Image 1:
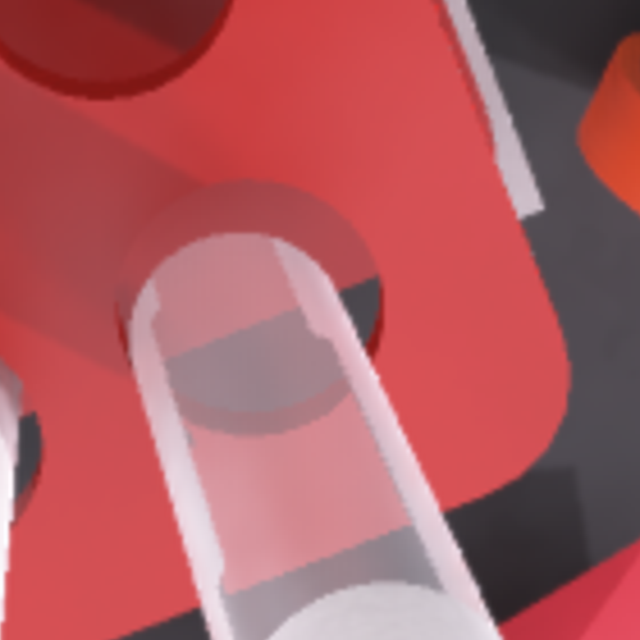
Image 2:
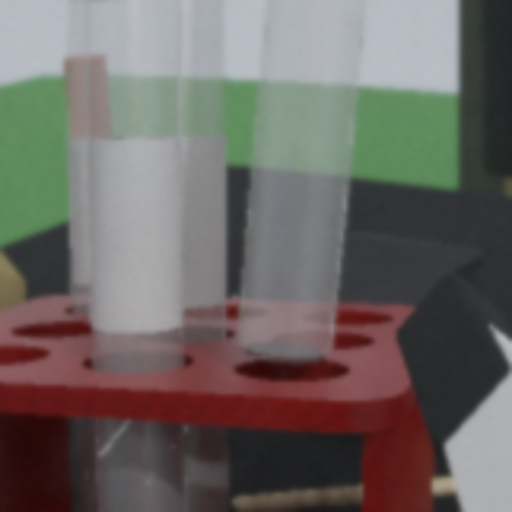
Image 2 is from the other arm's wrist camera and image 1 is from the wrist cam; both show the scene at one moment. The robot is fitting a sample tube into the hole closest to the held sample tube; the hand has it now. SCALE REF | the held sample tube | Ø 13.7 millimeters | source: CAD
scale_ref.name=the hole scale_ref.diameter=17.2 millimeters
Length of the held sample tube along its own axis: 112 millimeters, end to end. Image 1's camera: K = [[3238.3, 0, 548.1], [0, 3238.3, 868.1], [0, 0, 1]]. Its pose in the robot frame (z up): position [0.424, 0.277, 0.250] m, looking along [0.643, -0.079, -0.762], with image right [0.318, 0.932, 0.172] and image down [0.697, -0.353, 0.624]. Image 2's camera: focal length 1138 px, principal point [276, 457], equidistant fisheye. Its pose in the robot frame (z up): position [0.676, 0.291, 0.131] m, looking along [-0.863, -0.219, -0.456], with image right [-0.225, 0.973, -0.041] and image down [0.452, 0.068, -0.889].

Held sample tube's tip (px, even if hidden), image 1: [236, 332]
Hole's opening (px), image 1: [250, 310]
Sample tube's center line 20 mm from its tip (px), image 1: [279, 446]
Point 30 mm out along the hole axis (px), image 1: [266, 487]
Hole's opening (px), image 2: [292, 369]
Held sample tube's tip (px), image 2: [284, 352]
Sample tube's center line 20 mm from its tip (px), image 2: [296, 216]
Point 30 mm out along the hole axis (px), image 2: [293, 162]
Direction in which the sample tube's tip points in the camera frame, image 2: [-0.09, 0.94, 0.33]
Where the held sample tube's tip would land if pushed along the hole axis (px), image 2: [284, 368]
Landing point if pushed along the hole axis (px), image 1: [235, 319]
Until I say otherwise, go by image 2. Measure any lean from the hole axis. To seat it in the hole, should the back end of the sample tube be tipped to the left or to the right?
left
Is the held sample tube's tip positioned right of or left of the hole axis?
Left
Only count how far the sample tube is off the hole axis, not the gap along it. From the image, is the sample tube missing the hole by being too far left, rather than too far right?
Yes
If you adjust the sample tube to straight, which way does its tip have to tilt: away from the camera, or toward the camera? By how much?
Toward the camera, 3 degrees
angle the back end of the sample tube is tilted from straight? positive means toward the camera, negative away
+3°
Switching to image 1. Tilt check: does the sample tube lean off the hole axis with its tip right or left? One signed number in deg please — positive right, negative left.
-6
